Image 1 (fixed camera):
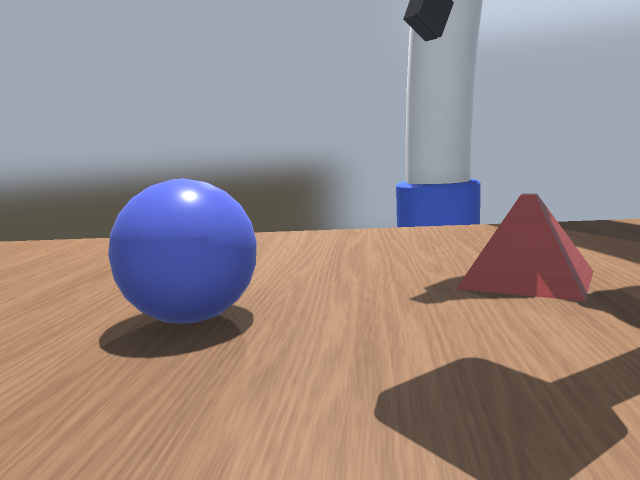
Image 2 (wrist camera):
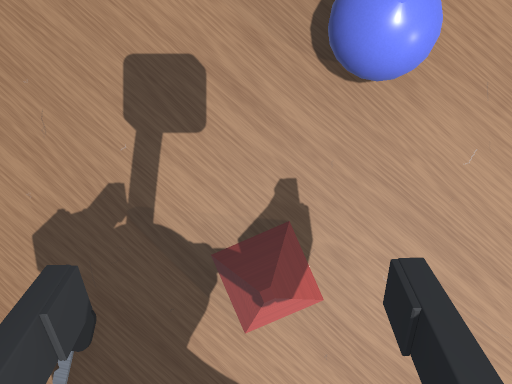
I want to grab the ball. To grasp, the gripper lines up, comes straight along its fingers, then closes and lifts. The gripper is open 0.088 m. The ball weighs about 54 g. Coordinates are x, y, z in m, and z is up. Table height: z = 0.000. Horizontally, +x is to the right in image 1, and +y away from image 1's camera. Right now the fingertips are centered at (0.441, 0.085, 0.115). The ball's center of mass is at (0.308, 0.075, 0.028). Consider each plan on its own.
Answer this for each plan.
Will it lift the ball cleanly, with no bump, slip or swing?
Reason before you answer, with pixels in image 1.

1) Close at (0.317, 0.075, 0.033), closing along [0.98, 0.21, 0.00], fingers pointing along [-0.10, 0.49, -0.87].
Open fingertips: (88, 246) and (319, 226)
Their height above the table: 0.033 m
Way in: clear.
The fingers overlap it by 0.022 m from their tips.
Width at the pads: 0.053 m
Once gripped, the pads press on it about 15° from head-on.
Weight: about 54 g
Center of mass: (185, 251)
The pads can hold that.
Answer: Yes.

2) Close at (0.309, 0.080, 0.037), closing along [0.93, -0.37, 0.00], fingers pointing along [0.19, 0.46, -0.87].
Open fingertips: (105, 223) and (291, 225)
Their height above the table: 0.037 m
Way in: clear.
The fingers overlap it by 0.022 m from their tips.
Width at the pads: 0.053 m
Once gripped, the pads press on it about 15° from head-on.
Weight: about 54 g
Center of mass: (185, 251)
The pads can hold that.
Answer: Yes.

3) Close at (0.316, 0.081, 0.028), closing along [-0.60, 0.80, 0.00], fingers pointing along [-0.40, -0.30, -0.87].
Open fingertips: (168, 234) and (267, 261)
Their height above the table: 0.028 m
Way in: clear.
The fingers overlap it by 0.022 m from their tips.
Width at the pads: 0.053 m
Once gripped, the pads press on it about 15° from head-on.
Weight: about 54 g
Center of mass: (185, 251)
The pads can hold that.
Answer: Yes.
